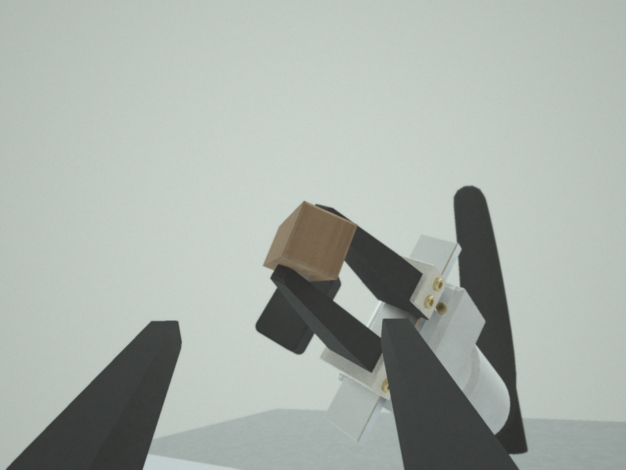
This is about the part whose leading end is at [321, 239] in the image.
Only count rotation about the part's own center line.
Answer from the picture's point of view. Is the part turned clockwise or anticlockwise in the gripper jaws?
Anticlockwise
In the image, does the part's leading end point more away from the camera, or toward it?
Toward
